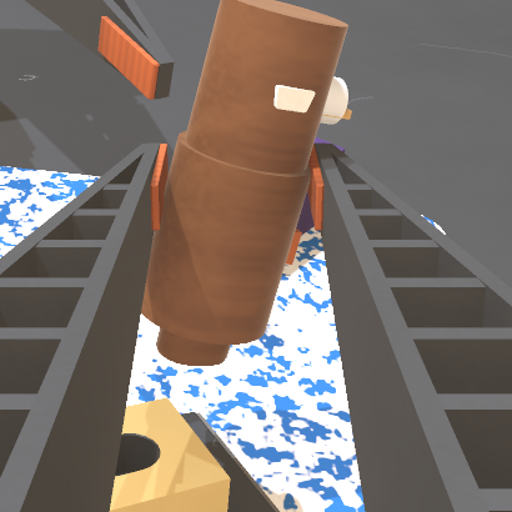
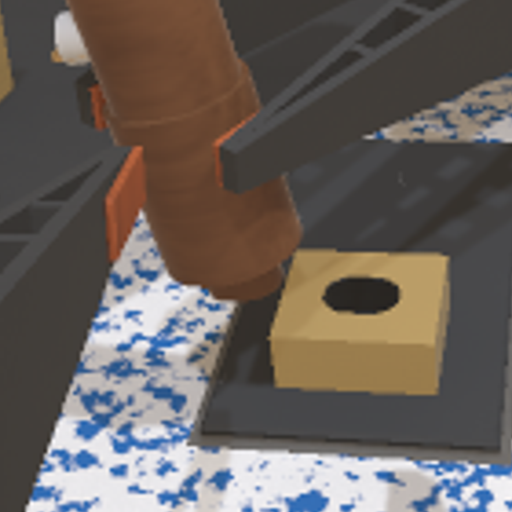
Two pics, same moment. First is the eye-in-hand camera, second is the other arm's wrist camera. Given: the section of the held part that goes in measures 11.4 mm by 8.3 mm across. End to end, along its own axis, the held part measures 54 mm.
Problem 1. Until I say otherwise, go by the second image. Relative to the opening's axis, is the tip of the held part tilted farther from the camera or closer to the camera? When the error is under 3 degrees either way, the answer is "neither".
closer
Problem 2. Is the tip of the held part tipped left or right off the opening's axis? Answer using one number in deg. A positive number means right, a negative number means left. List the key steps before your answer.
Tip at (247, 284)
30 mm back along its center line: (181, 105)
If it were straight, that would be at (220, 106)
The difference has a component of 39.8 px left
At about 7.59 px/mm, that's 39.8 / 7.59 = 5.2 mm
Its back end leans asin(5.2 / 30) = 10° that way, so its tip points right
Final answer: 10
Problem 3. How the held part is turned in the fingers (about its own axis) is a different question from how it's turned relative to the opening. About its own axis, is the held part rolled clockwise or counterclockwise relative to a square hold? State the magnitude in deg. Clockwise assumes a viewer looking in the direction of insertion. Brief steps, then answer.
Across its tip, its midline runs from (213, 287) to (281, 281)
Square in the fingers, that would run from (221, 277) to (274, 291)
So it's rolled about 26° counterclockwise
Final answer: counterclockwise, 26 degrees
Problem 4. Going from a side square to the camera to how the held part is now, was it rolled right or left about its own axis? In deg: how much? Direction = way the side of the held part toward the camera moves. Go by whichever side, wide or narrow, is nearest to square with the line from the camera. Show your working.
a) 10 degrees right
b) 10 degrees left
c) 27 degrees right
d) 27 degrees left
Across its tip, its midline runs from (213, 287) to (281, 281)
Square to the camera, that would run from (212, 297) to (282, 271)
So it's rolled about 27° left
Final answer: d
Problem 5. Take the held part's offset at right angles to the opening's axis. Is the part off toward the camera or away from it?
toward
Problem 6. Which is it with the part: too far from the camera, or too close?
Too close to the camera, 4.9 mm.
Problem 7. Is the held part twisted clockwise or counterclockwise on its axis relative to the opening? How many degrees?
clockwise, 2 degrees
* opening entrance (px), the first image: (118, 454)
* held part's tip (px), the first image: (190, 352)
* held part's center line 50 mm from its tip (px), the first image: (278, 34)
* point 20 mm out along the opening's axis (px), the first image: (124, 328)
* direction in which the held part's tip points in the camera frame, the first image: [-0.26, 0.93, 0.27]
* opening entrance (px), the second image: (361, 294)
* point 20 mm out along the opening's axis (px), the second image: (352, 186)
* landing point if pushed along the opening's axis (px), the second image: (253, 328)
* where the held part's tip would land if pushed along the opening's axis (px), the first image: (187, 399)
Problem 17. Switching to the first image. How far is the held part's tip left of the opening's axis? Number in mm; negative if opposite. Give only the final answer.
-9.7
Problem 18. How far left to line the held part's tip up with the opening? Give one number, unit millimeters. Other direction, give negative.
9.7
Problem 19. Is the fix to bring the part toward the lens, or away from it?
Toward the lens, 14.4 mm.
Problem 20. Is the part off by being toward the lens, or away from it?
Away from the lens, 14.4 mm.
